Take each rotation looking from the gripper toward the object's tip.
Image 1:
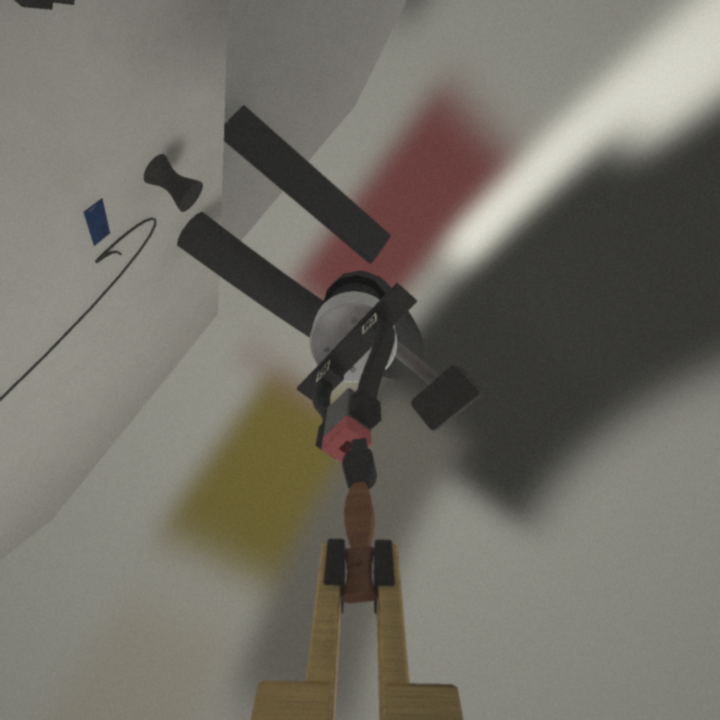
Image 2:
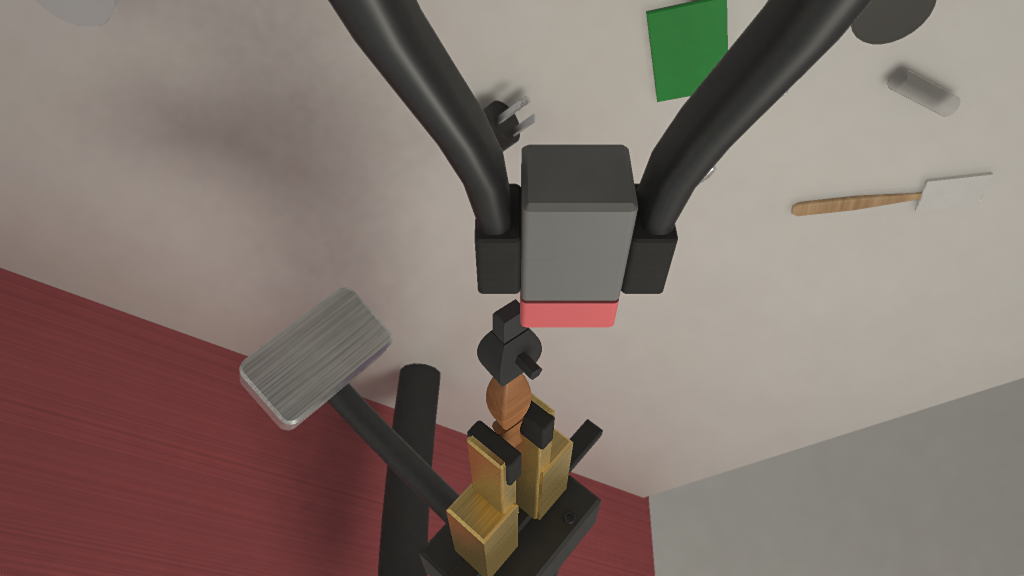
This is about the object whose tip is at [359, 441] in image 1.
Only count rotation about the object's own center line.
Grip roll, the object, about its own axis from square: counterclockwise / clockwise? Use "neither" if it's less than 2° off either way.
counterclockwise
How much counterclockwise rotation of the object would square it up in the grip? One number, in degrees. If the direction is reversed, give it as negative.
-10.6
